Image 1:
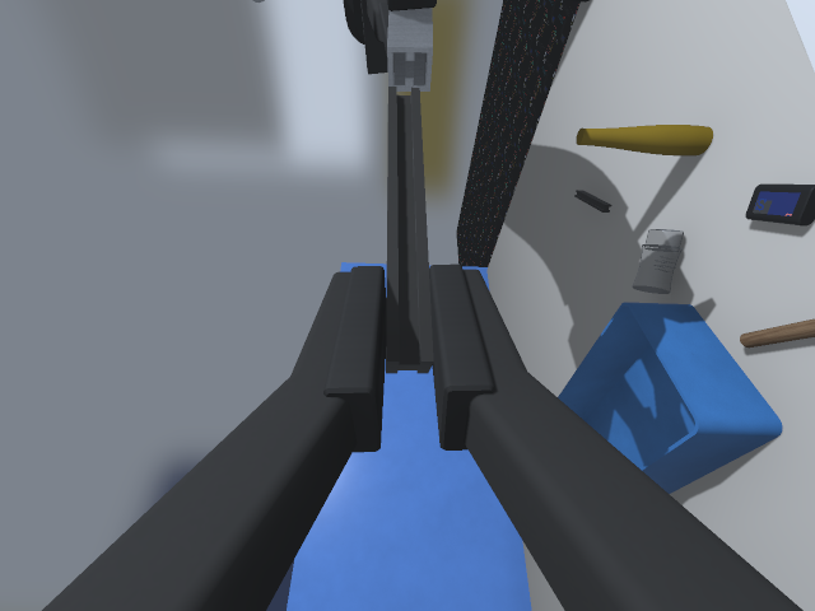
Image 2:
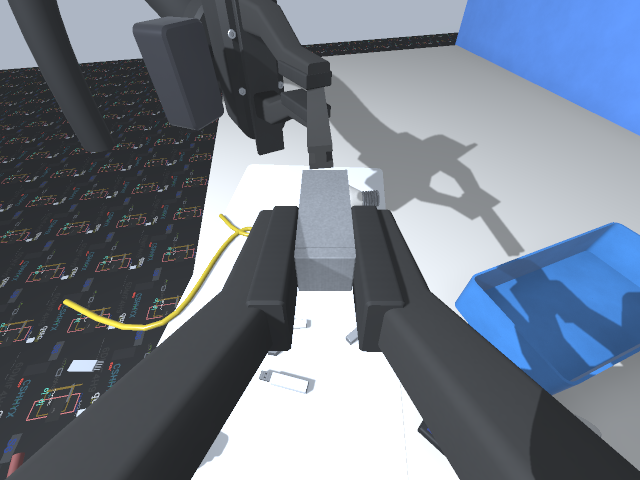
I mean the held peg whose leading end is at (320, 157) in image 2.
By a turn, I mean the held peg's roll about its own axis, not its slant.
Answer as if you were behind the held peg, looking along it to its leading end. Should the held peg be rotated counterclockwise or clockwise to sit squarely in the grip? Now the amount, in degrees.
counterclockwise, 4°
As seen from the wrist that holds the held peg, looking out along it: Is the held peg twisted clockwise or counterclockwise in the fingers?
clockwise
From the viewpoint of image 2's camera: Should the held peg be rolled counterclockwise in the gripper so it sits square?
no
